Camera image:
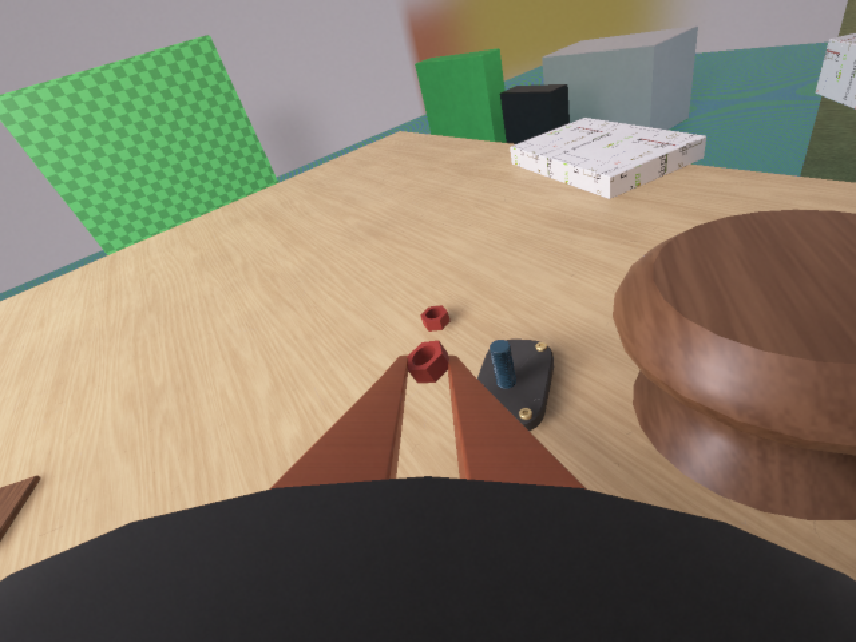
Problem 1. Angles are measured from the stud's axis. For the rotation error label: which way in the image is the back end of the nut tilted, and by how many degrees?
Left, 15°
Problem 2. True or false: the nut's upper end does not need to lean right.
false
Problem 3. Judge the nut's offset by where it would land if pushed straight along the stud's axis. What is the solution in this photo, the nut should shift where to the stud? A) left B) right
B
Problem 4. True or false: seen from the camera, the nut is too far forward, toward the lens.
True
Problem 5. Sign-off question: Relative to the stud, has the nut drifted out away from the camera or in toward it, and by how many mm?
In toward the camera, 13.2 mm
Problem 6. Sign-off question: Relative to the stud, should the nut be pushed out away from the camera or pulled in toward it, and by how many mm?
Out away from the camera, 13.2 mm
